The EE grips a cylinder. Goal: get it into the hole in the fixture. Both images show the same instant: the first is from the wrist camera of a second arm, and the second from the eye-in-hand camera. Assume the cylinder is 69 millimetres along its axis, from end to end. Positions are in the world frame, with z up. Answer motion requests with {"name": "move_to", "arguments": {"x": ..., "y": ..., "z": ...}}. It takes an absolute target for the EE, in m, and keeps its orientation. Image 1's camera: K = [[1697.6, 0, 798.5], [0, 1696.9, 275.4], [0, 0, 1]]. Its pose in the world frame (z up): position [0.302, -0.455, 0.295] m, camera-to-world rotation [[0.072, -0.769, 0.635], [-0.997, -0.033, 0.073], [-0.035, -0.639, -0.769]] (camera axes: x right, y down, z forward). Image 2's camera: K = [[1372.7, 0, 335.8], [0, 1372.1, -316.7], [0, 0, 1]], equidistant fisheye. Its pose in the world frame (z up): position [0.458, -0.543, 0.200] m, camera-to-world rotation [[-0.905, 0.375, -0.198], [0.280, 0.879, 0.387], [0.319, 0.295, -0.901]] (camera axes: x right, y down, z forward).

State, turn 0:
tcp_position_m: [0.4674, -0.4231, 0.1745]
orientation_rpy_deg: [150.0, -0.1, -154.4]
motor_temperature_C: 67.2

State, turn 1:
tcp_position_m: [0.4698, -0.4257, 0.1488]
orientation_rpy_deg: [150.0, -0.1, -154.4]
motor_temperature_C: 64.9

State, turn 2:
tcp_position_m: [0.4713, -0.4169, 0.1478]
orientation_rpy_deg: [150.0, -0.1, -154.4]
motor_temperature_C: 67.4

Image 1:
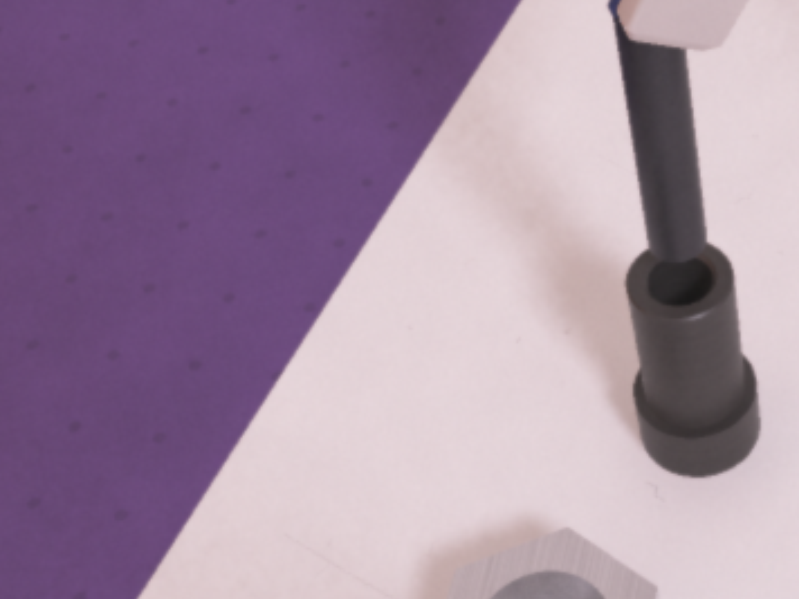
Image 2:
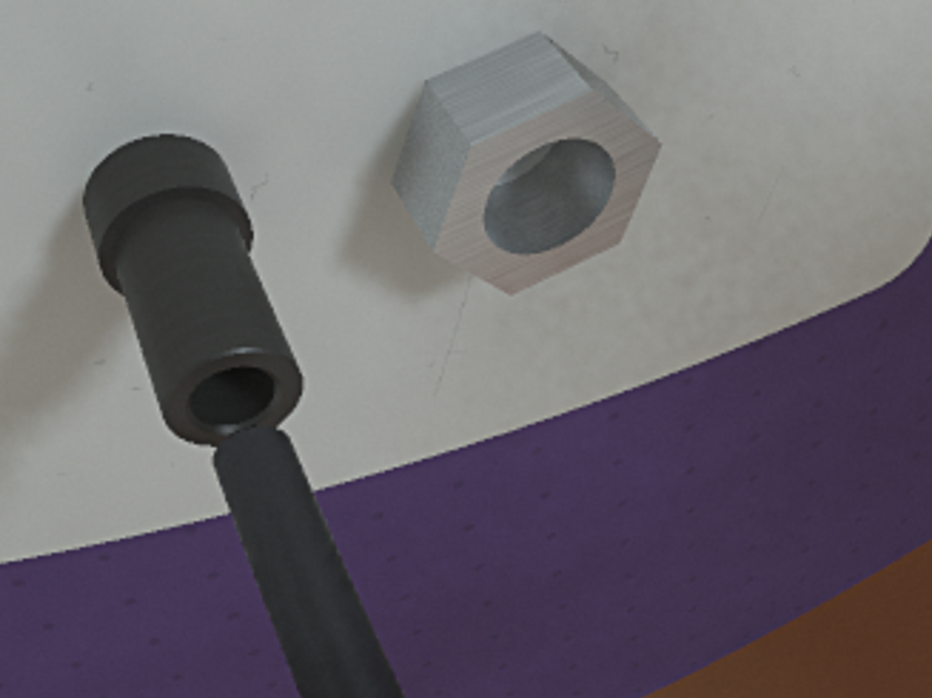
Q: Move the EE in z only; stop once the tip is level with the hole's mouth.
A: {"name": "move_to", "arguments": {"x": 0.4713, "y": -0.4169, "z": 0.1399}}
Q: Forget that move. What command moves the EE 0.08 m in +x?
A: {"name": "move_to", "arguments": {"x": 0.5513, "y": -0.4169, "z": 0.1478}}
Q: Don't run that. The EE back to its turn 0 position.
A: {"name": "move_to", "arguments": {"x": 0.4674, "y": -0.4231, "z": 0.1745}}
